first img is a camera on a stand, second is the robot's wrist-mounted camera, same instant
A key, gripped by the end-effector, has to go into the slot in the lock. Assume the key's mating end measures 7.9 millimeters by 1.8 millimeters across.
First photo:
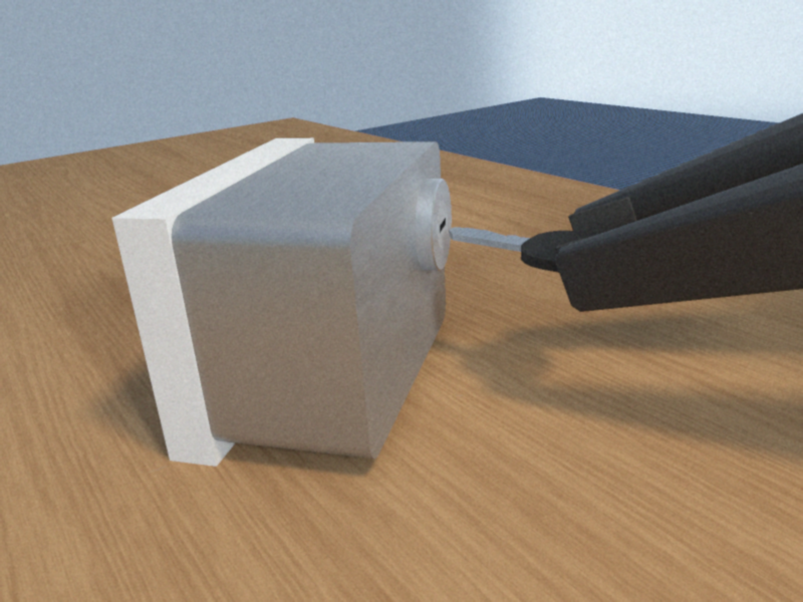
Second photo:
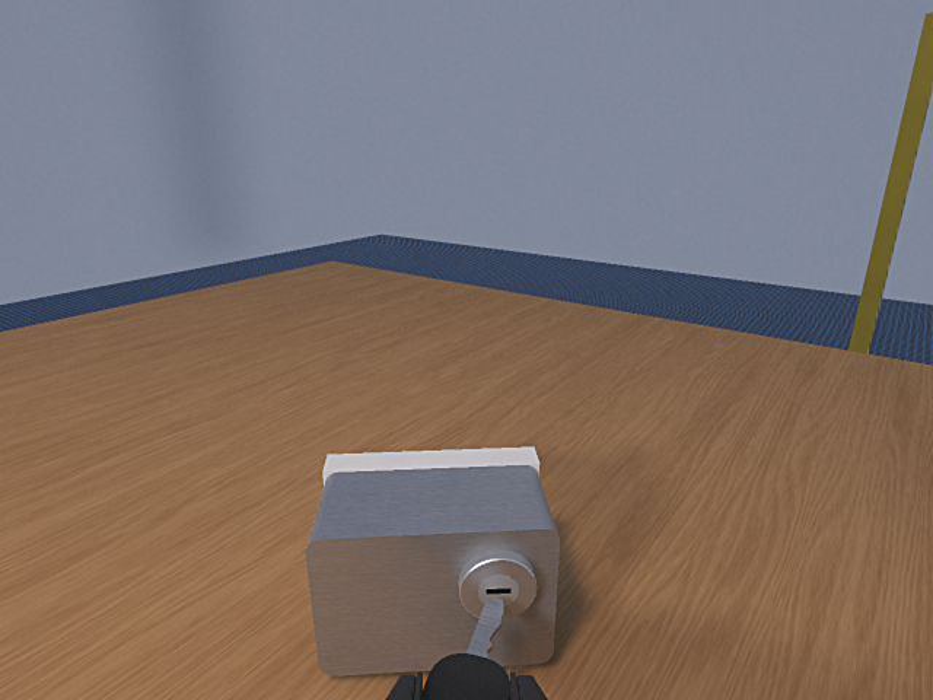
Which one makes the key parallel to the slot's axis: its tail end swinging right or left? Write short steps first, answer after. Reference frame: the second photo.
Leading end at (499, 601)
30 mm back along its center line: (473, 674)
If it were straight, that would be at (511, 677)
The difference has a component of 37.0 px left
At about 3.45 px/mm, that's 37.0 / 3.45 = 10.7 mm
Its tail end leans asin(10.7 / 30) = 21° that way, so its leading end points right
=> Right
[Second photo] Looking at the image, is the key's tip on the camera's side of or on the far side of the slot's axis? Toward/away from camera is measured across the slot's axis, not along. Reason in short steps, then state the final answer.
The second photo: leading end at (499, 601), slot at (498, 591)
The first photo: leading end at (451, 231), slot at (442, 225)
Let g be the gap along the axis, d the offset away from the second photo's camera, and s the offset to the right in the second photo
s ≈ -0.3 mm
In the second photo it looks 3.0 mm out along the axis: 0.68 g + 0.74 d = 3.0
In the first photo it looks 2.5 mm out along the axis: 0.98 g + 0.09 d + 0.19 s = 2.5
Solving: g = 2.4 mm, d = 1.8 mm
=> Far side
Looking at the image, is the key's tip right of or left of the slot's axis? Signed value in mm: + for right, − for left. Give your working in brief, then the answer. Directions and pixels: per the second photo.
Leading end at (499, 601), slot at (498, 591)
Gap along the axis ≈ 2.5 mm
Pushed straight in, it lands at (498, 595)
Its miss has a component of 1.0 px left
Scale that way ≈ 2.95 px/mm
Offset = 1.0 / 2.95 = 0.3 mm
=> -0.3
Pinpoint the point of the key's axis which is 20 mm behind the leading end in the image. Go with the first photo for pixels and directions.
(512, 241)
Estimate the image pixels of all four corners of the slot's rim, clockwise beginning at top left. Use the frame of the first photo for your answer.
(445, 216), (445, 224), (439, 233), (439, 225)
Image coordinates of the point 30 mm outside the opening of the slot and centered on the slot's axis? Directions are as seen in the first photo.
(548, 227)
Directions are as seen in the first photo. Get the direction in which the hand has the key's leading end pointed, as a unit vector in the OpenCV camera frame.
[-0.80, -0.19, 0.56]
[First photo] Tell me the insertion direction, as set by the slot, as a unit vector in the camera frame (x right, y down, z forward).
[-0.96, -0.05, 0.26]
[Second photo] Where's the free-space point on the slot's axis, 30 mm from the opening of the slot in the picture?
(510, 665)
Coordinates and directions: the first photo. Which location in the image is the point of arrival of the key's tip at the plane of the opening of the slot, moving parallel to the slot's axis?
(442, 231)
